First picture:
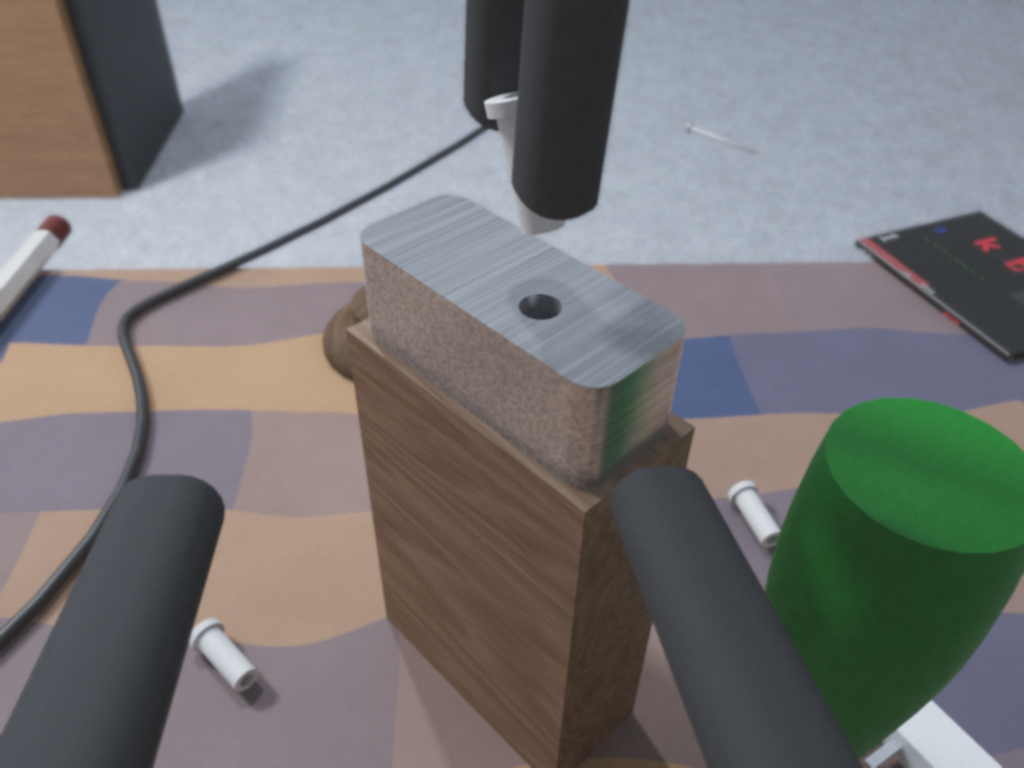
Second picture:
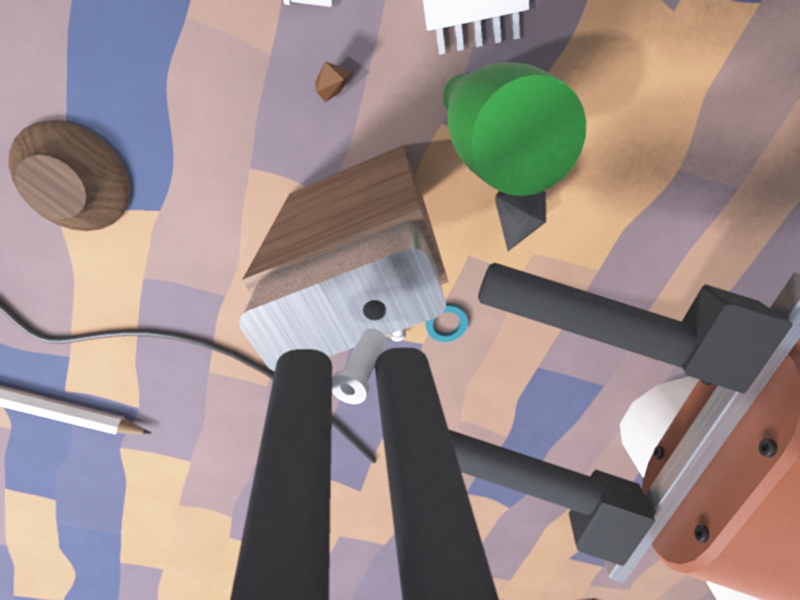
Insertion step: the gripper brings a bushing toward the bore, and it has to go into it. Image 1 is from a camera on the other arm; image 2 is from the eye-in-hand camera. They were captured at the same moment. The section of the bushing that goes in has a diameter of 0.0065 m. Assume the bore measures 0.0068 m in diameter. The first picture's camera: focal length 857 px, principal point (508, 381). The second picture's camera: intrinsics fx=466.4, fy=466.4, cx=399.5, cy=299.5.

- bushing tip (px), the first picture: (543, 227)
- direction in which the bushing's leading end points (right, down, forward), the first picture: [0.21, 0.88, 0.42]
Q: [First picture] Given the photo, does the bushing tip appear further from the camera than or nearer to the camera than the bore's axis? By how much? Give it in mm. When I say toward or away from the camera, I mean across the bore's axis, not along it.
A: 0.0 mm
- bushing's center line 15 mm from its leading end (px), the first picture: (521, 121)
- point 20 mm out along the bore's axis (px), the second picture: (374, 351)
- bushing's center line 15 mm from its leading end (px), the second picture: (353, 378)
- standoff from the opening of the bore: 14.0 mm
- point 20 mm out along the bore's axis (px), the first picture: (545, 189)
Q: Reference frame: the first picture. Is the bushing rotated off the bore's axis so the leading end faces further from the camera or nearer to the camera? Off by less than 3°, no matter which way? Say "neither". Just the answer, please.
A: nearer
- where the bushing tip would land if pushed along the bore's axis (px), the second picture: (374, 310)
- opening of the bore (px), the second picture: (374, 310)
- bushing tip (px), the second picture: (374, 338)
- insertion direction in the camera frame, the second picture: [-0.05, -0.49, 0.87]
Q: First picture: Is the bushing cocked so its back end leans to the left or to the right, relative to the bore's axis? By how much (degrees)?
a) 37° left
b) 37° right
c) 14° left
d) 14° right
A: c
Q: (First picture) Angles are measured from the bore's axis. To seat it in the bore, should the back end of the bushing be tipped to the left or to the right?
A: right
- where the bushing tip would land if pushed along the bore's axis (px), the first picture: (539, 306)
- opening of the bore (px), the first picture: (540, 306)
